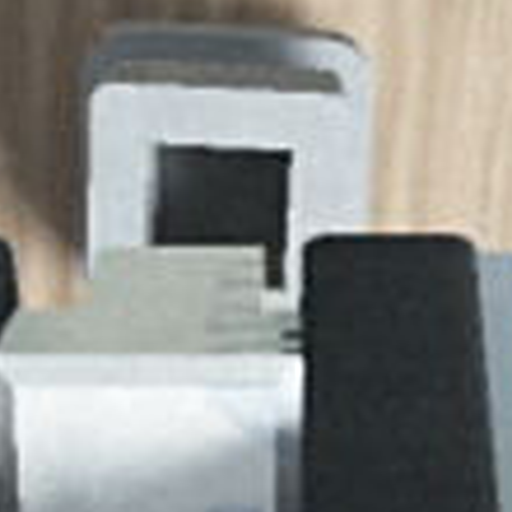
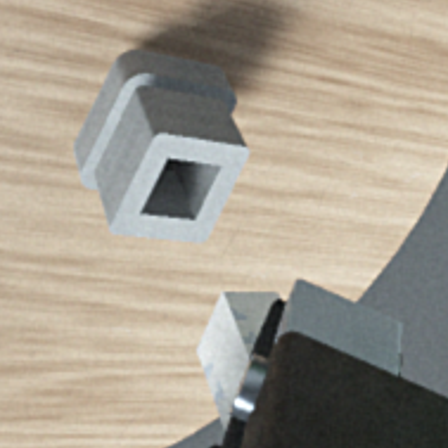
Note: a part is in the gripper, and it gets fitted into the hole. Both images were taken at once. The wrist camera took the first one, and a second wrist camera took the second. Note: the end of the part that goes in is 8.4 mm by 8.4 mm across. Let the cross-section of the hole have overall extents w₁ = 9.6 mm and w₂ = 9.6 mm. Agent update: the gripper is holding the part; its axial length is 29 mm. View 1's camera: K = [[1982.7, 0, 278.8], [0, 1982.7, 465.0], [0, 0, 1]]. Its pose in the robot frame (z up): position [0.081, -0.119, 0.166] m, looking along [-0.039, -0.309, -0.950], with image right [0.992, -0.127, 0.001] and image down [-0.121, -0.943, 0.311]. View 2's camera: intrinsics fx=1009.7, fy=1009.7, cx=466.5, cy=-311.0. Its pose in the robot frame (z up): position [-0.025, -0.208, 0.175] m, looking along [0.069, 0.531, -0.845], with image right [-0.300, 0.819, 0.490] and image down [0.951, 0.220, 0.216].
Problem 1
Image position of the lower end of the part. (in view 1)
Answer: [182, 325]
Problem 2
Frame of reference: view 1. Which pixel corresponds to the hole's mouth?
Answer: [216, 218]
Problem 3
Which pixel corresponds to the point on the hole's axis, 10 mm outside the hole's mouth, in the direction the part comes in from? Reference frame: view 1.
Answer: [212, 249]
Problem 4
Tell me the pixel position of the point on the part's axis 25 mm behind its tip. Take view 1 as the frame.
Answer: [154, 476]
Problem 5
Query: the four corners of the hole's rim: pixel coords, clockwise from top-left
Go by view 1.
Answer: [146, 142], [292, 149], [285, 292], [142, 285]
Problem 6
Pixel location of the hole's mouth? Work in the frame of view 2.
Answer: [181, 189]
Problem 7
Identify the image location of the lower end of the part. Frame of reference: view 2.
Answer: [238, 320]
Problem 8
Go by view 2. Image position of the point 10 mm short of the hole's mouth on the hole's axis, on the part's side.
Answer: [198, 232]
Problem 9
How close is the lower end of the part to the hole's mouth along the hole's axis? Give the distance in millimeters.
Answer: 28.8 mm
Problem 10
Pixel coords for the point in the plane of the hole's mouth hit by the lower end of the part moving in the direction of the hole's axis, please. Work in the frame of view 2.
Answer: [183, 183]
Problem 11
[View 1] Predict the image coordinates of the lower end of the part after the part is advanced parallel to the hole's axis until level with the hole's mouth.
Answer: [202, 219]
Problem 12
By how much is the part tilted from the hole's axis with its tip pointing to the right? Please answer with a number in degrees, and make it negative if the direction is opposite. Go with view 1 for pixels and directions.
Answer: 0
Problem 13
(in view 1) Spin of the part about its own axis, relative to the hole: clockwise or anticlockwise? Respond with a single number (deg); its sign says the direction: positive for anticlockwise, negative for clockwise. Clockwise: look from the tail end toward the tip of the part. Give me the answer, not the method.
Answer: 3
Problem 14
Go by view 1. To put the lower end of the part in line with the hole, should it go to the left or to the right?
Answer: Right
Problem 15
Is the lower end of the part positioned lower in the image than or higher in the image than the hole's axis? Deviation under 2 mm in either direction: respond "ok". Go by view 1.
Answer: ok
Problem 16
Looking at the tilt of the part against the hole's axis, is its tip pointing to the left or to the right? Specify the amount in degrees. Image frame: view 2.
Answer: 0 deg
